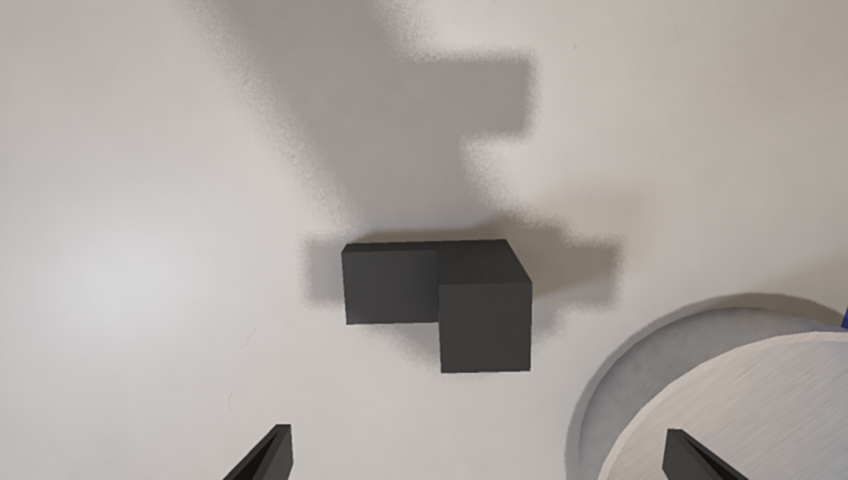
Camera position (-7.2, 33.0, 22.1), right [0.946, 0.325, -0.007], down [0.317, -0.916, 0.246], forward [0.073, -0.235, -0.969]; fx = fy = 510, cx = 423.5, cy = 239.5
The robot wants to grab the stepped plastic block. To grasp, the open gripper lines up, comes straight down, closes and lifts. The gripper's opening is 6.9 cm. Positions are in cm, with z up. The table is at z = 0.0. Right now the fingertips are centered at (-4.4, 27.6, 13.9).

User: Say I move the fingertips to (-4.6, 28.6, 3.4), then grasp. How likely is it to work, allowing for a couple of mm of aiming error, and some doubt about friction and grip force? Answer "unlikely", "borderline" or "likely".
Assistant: unlikely

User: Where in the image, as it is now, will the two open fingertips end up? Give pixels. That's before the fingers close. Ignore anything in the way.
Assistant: (363, 244) and (544, 246)
